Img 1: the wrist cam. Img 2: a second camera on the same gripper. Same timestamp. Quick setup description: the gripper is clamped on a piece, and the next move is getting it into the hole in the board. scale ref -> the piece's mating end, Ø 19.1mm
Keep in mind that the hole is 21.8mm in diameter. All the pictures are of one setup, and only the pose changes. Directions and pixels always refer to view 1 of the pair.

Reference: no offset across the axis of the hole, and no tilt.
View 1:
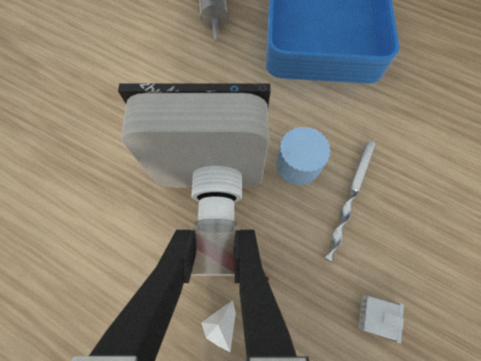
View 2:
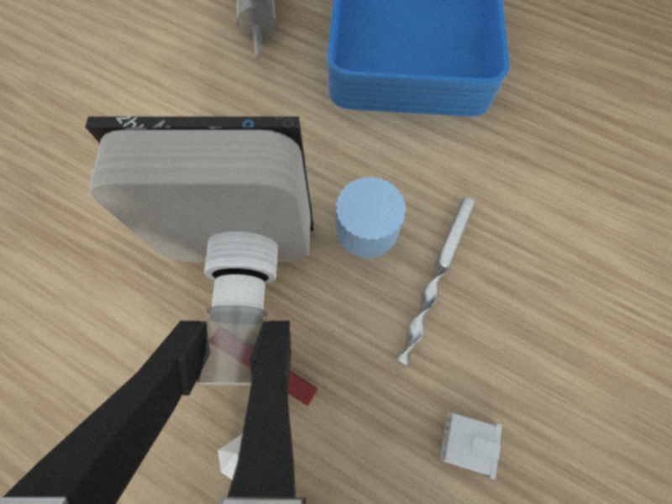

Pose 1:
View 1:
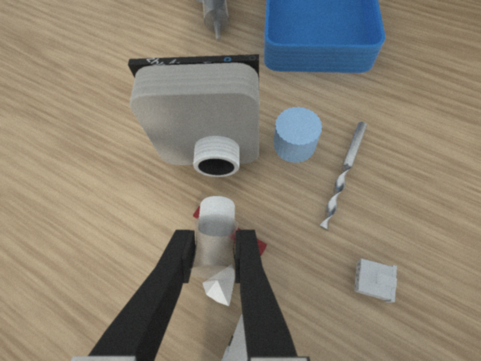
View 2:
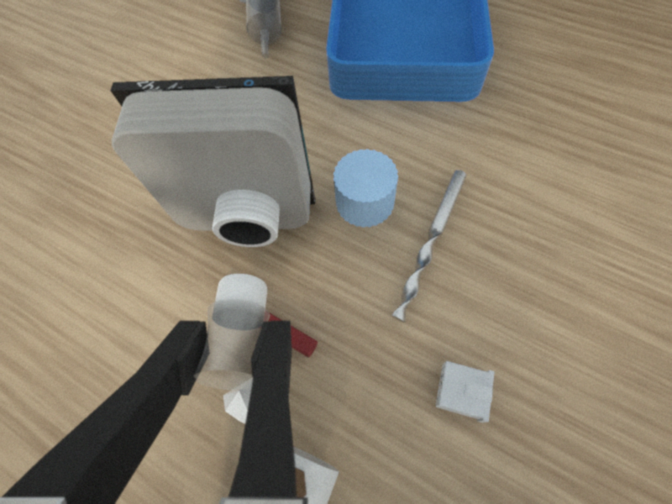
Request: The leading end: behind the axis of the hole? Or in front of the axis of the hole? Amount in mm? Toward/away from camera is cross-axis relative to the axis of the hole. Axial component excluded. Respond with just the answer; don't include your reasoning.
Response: In front, 1 mm

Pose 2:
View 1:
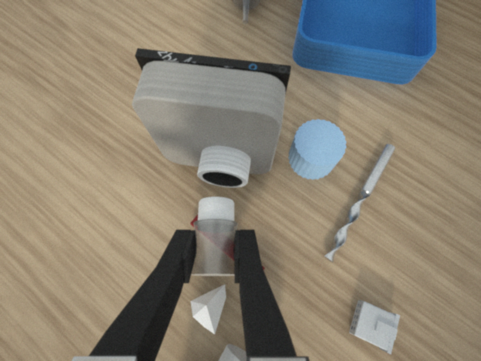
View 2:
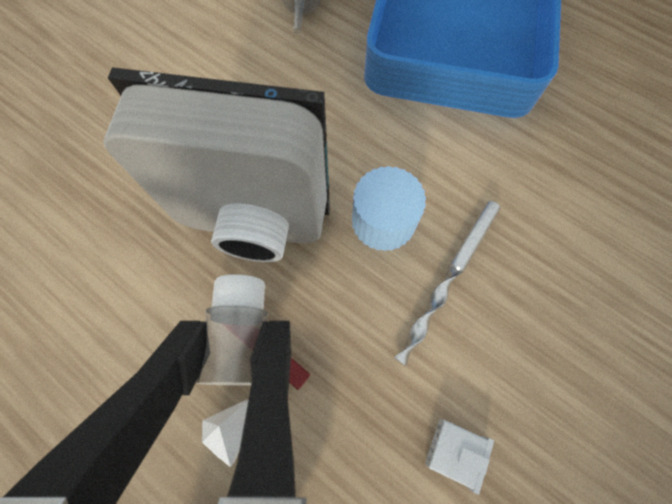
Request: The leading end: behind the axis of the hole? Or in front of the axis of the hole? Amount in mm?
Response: Behind, 6 mm

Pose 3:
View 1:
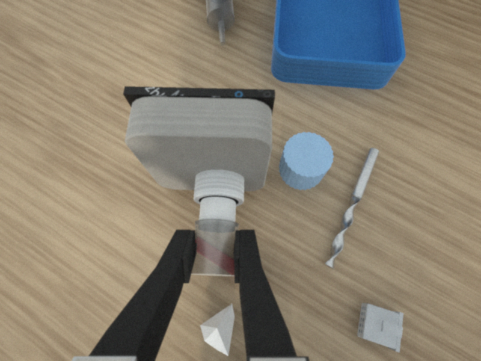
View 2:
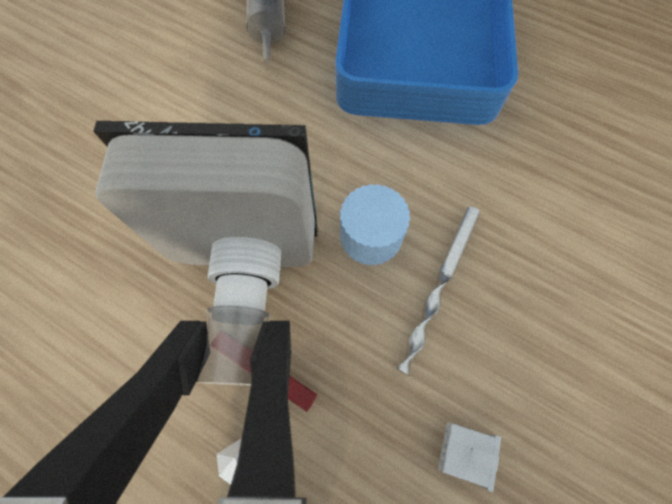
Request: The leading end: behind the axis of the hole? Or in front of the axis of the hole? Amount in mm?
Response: In front, 1 mm
